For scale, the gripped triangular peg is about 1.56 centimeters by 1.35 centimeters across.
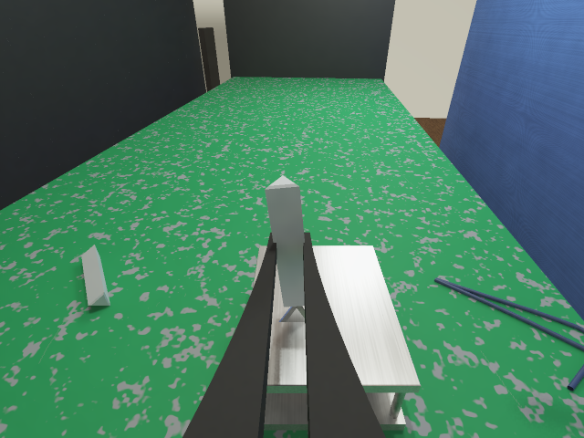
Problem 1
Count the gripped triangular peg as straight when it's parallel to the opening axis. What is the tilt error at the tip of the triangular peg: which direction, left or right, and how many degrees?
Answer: Right, 5°
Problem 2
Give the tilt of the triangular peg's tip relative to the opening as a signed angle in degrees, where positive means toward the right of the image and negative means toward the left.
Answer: +5°
